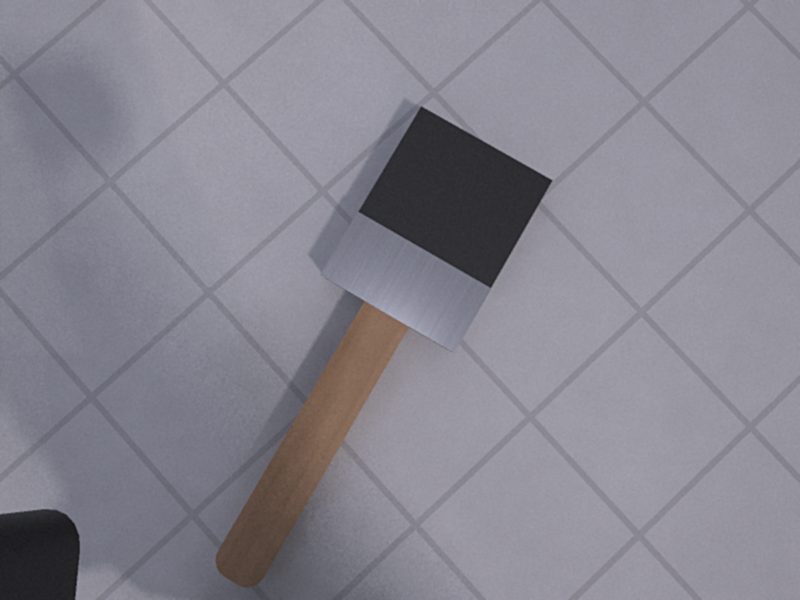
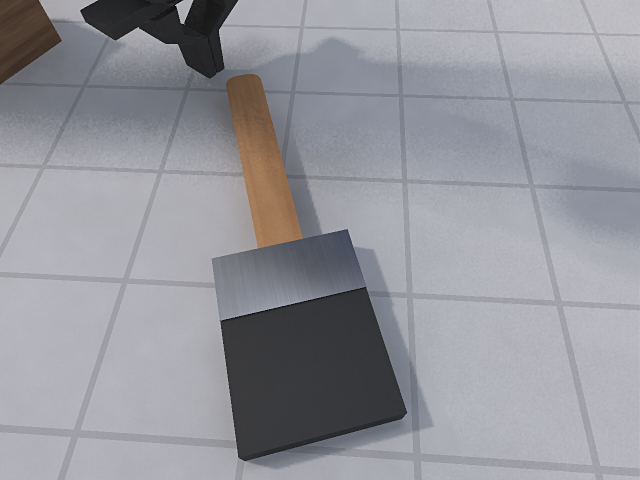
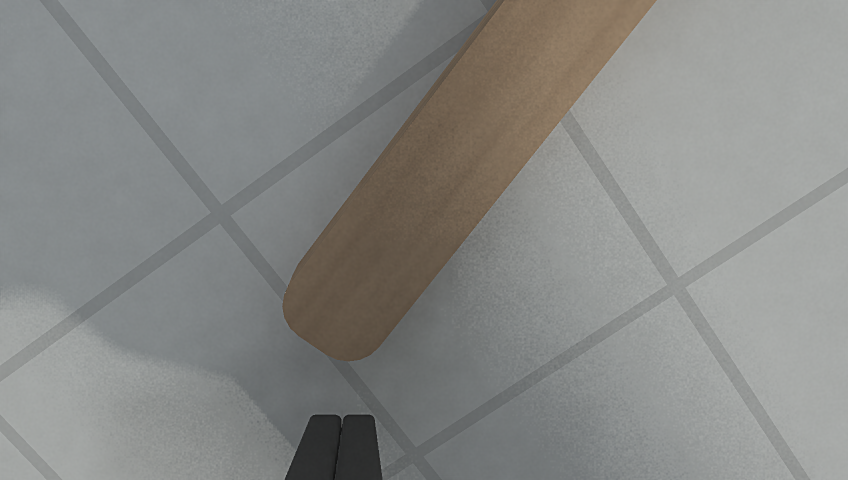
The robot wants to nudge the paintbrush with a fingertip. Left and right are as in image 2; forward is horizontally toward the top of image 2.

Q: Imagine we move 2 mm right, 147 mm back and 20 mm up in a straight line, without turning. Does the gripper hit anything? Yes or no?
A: No
